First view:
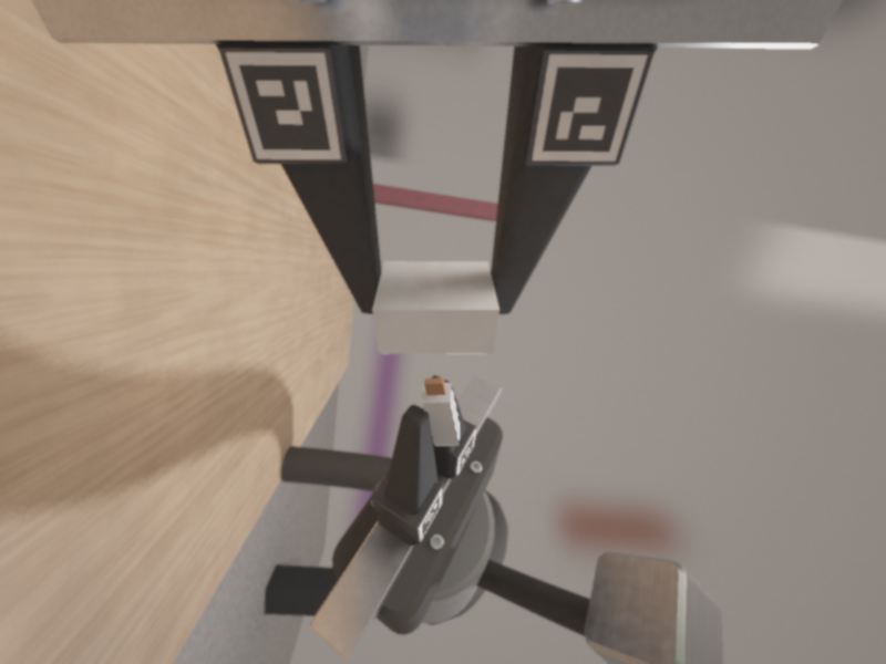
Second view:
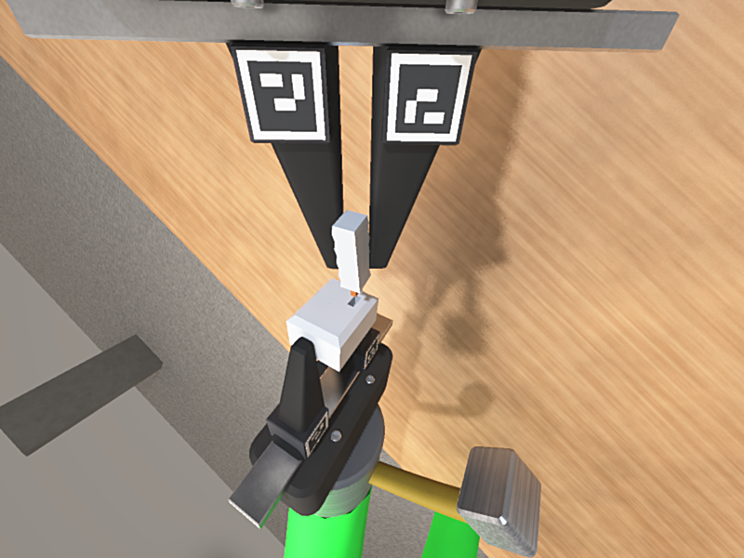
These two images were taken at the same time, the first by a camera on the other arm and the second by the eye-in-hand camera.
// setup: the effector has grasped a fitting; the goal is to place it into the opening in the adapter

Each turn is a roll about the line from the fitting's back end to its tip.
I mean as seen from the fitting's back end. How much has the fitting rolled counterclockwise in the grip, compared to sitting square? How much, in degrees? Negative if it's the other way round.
-27
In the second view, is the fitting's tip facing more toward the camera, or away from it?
Away
